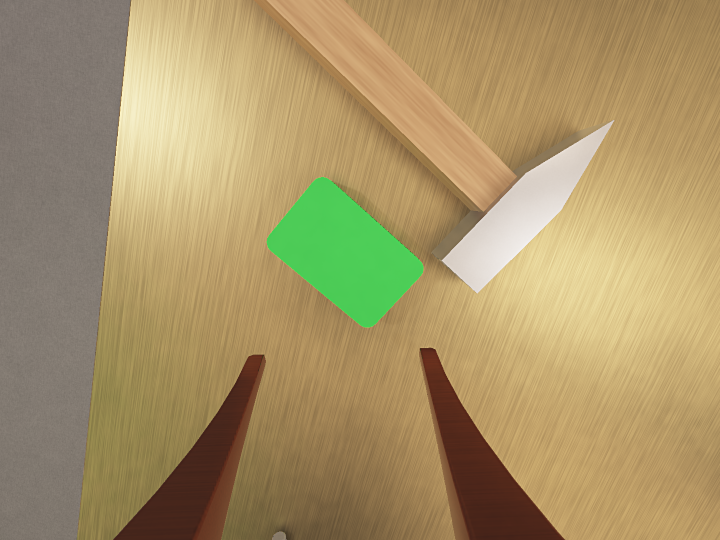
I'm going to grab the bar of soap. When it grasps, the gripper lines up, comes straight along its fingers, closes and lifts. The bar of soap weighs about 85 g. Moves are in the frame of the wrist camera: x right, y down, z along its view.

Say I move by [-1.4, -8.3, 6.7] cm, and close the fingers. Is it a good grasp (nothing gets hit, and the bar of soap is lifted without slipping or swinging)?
No.
